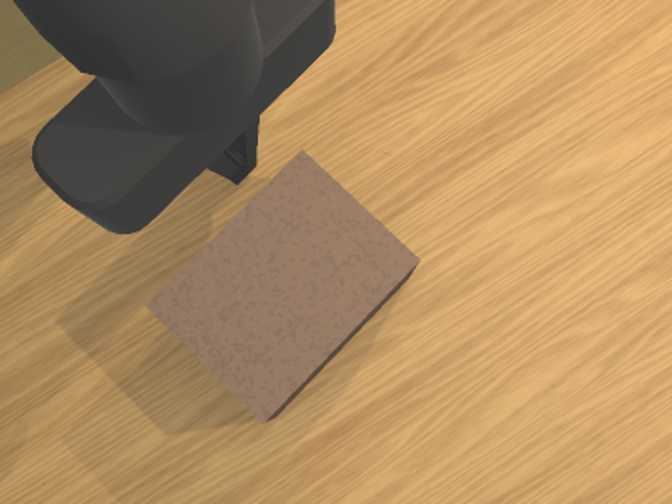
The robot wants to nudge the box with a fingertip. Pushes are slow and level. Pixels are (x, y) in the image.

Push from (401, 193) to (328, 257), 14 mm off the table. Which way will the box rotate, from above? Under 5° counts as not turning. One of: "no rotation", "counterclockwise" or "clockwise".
no rotation
